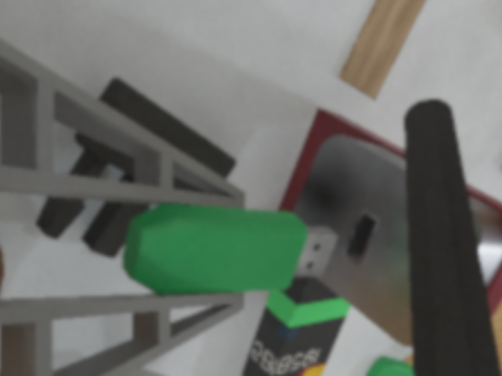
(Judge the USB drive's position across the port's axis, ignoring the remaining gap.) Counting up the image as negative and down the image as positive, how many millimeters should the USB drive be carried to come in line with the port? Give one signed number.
-4.2 mm
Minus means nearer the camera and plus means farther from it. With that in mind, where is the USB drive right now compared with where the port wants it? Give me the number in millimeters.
+2.0 mm
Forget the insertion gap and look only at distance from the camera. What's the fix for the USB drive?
Move it toward the camera.
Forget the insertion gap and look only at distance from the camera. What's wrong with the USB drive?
Too far from the camera.
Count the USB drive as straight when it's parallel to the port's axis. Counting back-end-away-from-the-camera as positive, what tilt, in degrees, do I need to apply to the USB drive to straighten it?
-8 degrees
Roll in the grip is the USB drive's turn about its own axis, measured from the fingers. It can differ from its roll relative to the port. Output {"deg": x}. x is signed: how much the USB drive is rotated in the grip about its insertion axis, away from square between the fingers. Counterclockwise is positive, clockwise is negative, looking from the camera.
{"deg": -30}
